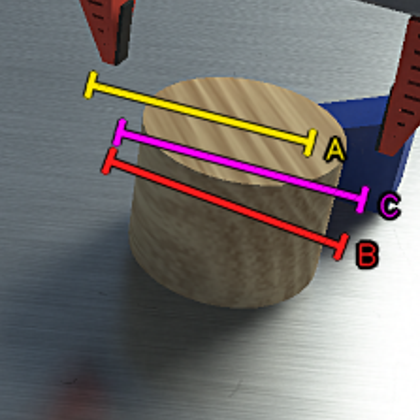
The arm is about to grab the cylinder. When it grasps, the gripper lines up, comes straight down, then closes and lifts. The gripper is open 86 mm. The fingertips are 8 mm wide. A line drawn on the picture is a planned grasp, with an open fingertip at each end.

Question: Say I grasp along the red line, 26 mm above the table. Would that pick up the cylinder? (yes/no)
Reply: yes
